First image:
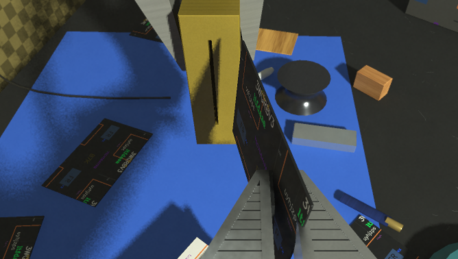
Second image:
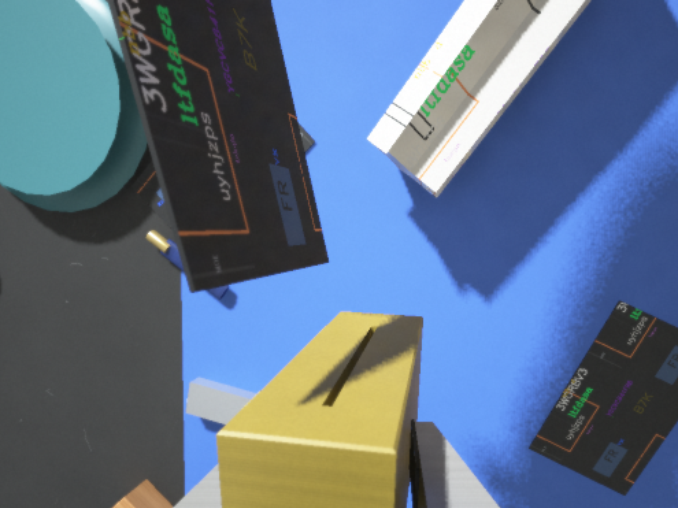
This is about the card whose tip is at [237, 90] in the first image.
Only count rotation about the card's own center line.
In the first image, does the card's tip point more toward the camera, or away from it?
Away
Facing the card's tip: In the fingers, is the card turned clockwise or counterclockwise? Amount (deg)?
Counterclockwise, 7°
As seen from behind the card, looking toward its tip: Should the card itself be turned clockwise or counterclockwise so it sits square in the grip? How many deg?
Counterclockwise, 7°
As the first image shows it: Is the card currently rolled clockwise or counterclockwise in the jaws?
Clockwise
